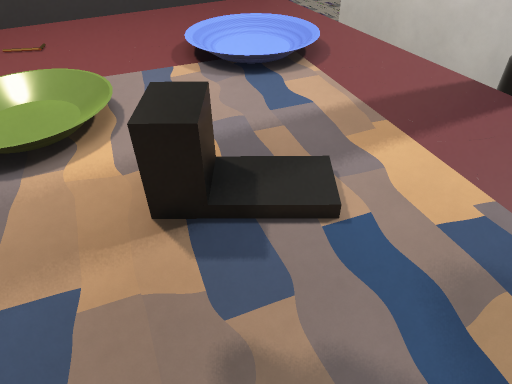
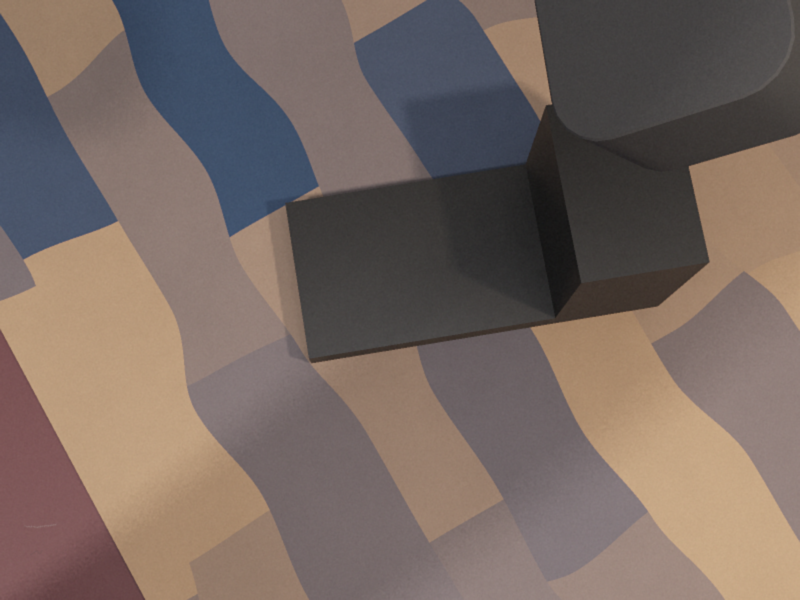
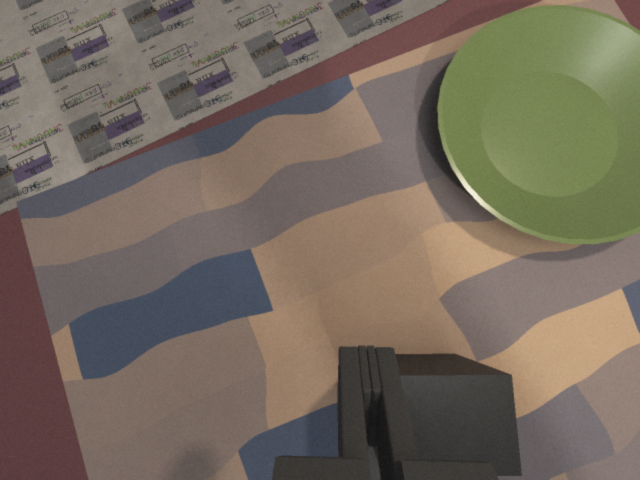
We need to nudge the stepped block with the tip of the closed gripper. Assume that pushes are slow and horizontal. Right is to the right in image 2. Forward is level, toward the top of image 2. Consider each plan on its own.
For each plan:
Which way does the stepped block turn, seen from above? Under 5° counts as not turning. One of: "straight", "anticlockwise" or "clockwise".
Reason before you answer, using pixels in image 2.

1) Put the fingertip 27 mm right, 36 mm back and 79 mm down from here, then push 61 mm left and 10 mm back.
Center of mass: [552, 227]
Path: [790, 155] to [601, 185]
Looking along the push, its line passes 2 mm right of the center of mass.
That leaves almost no lever to turn it.
Answer: straight

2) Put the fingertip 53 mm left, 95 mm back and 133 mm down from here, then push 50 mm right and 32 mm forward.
Center of mass: [552, 227]
Path: [528, 363] to [664, 275]
Looking along the push, its line passes 34 mm right of the center of mass.
Pushing on the right turns it counterclockwise.
Answer: anticlockwise

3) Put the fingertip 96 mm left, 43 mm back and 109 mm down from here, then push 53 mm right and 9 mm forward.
Center of mass: [552, 227]
Path: [406, 200] to [562, 175]
Looking along the push, its line passes 15 mm left of the center of mass.
Pushing on the left turns it clockwise.
Answer: clockwise
